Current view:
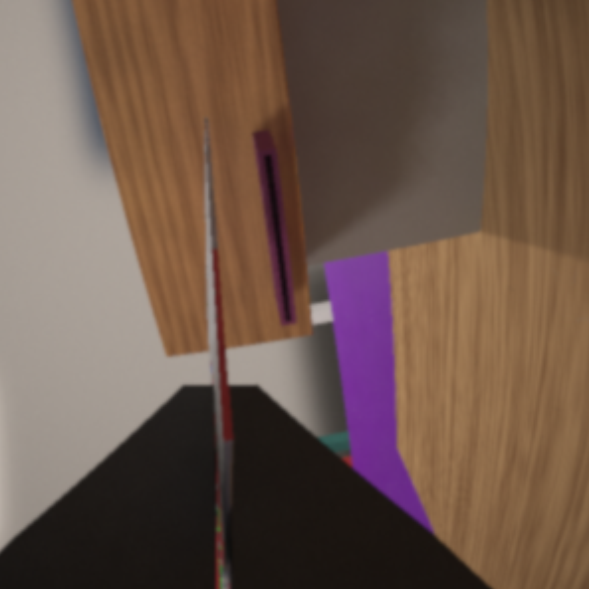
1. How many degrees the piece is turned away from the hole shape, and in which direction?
9° clockwise
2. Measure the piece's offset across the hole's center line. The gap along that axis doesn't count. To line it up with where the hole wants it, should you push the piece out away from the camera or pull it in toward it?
Push out
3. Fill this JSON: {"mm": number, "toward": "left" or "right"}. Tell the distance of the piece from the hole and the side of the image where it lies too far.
{"mm": 17.3, "toward": "left"}
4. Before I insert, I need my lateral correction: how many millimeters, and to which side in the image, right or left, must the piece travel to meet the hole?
17.3 mm, right
